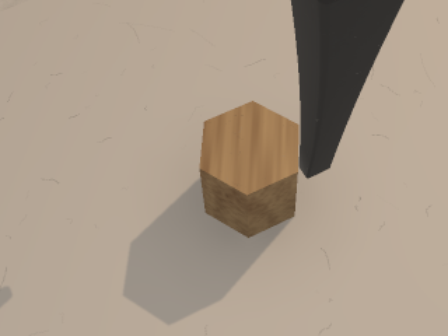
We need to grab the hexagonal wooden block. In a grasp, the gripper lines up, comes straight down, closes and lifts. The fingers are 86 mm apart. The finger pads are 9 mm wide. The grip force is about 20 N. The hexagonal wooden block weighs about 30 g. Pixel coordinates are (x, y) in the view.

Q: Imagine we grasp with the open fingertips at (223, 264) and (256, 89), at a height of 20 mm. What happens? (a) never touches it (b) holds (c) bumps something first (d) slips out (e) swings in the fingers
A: b
